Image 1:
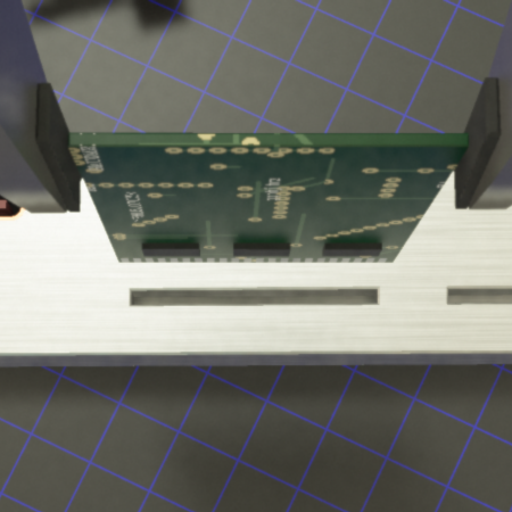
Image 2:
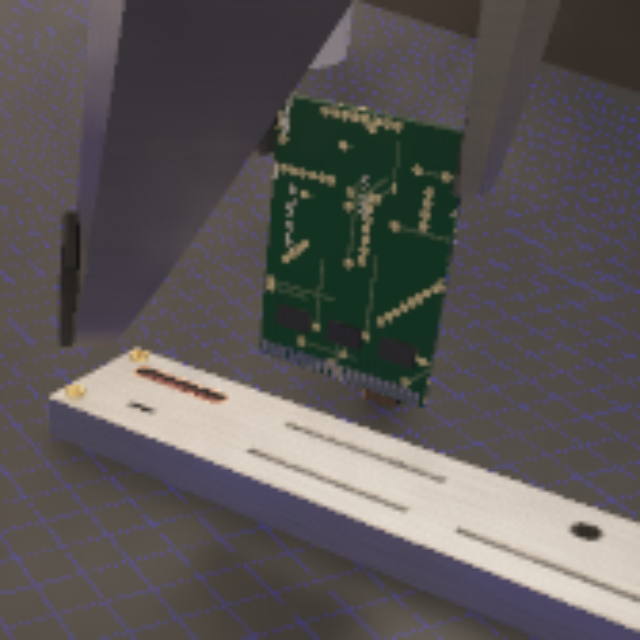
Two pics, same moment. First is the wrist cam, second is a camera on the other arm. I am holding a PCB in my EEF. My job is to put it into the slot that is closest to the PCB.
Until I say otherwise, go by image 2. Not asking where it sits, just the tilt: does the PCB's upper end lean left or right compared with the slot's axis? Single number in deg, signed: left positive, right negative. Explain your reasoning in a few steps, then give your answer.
Bottom at [339, 378]
50 mm back along its center line: [363, 180]
If it were straight, that would be at [366, 176]
The difference has a component of 2.1 px left
At about 4.66 px/mm, that's 2.1 / 4.66 = 0.5 mm
Its upper end leans asin(0.5 / 50) = 1° that way, so its bottom points right
So: 1
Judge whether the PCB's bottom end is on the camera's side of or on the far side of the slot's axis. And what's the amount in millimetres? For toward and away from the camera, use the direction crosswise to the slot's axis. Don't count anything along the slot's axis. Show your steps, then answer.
Image 2: bottom at [339, 378], slot at [325, 478]
Image 1: bottom at [255, 258], slot at [254, 296]
Let g be the gap along the axis, d the offset away from image 2's camera, and s the offset to the right in image 2
s ≈ 0.0 mm
In image 2 it looks 24.7 mm out along the axis: 0.86 g + 0.51 d = 24.7
In image 1 it looks 6.3 mm out along the axis: 0.22 g + 0.85 d + 0.47 s = 6.3
Solving: g = 28.7 mm, d = 0.0 mm
So: 0.0 mm
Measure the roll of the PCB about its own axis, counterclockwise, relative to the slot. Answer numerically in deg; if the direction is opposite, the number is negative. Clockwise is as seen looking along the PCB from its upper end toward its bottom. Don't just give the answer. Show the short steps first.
Across its bottom, its midline runs from [262, 351] to [422, 407]
Matched to the slot, that would run from [261, 351] to [422, 407]
So it's rolled about 0°
So: 0
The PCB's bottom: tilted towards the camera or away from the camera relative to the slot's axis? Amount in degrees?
Away, 3°
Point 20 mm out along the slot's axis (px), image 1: [254, 270]
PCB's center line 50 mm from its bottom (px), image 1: [264, 176]
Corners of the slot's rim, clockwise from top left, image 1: [131, 289], [377, 288], [377, 302], [131, 304]
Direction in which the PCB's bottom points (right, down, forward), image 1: [0.00, 0.08, 1.00]
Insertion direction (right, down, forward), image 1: [0.02, 0.13, 0.99]
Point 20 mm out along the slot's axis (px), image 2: [334, 409]
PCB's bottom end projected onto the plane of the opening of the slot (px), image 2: [325, 478]
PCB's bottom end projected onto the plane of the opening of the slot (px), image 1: [254, 297]
